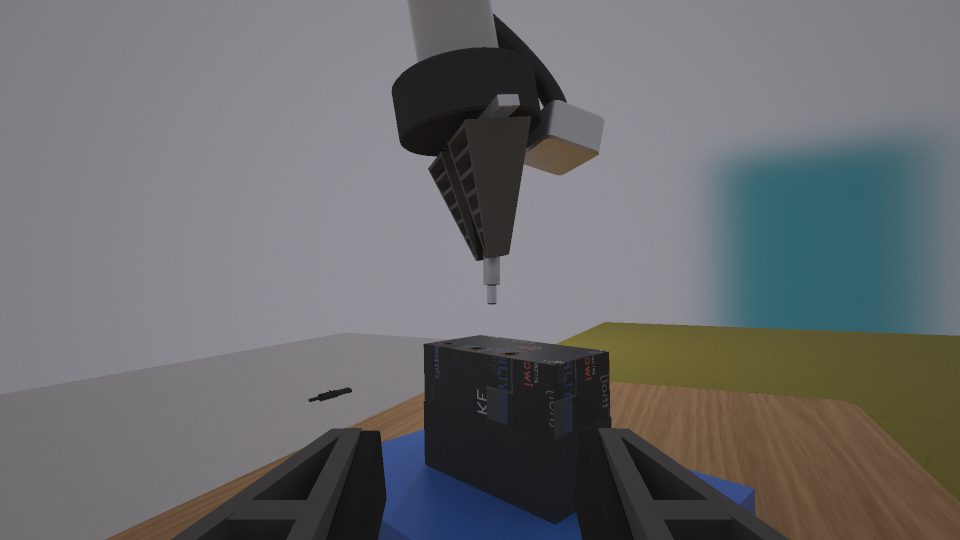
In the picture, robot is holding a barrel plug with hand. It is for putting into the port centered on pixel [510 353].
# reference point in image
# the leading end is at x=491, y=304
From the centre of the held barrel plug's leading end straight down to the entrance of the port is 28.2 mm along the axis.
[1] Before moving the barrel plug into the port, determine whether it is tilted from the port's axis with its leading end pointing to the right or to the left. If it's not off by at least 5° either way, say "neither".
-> neither
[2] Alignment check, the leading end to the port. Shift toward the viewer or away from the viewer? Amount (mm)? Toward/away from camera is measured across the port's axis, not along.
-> Unclear from this view: somewhere between 5.0 mm toward and 8.0 mm away. I'd look again from closer, or from another side.
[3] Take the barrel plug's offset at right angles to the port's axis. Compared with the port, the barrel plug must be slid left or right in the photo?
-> Right
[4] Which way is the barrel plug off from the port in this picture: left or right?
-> left
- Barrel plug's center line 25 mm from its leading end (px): x=491, y=259
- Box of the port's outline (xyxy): [504, 352, 515, 354]
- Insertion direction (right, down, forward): [0.02, 1.00, 0.01]
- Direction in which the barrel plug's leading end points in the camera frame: [0.00, 1.00, -0.08]
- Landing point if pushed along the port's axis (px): x=492, y=354
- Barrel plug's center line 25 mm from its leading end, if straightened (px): x=490, y=259
